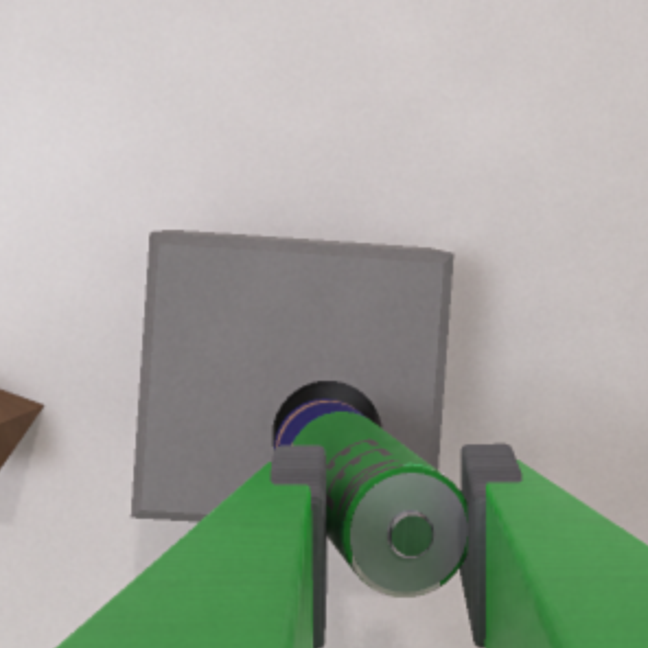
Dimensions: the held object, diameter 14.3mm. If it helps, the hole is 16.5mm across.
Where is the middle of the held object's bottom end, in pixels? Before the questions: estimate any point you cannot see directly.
(323, 448)

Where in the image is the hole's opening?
(327, 435)

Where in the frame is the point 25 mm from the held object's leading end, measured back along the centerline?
(360, 484)

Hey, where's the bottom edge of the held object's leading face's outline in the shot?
(323, 498)

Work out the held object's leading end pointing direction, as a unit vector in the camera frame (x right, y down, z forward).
[-0.19, -0.05, 0.98]

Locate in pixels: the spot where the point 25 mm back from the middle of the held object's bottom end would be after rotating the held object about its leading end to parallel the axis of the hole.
(328, 481)

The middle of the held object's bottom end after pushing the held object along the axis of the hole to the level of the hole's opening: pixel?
(321, 437)

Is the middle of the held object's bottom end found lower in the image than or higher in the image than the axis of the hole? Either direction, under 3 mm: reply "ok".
ok

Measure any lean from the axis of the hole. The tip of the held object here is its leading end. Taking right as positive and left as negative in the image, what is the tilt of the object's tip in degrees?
-9°

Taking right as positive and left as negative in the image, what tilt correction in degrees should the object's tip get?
9°

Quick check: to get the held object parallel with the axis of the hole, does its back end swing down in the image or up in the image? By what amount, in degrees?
1° up

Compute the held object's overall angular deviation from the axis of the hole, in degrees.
9
